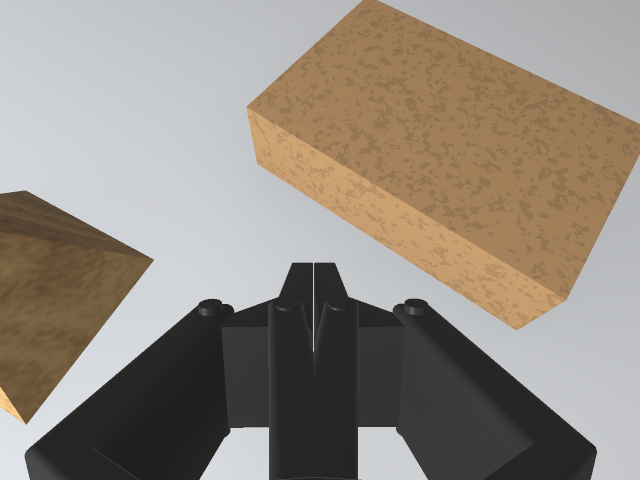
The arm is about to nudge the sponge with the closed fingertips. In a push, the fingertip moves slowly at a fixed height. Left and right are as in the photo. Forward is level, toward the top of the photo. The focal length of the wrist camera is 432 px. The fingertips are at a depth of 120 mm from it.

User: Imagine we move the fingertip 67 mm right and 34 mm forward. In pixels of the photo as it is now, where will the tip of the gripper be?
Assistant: (525, 198)

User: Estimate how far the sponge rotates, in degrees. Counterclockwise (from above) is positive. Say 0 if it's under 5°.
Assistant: 34
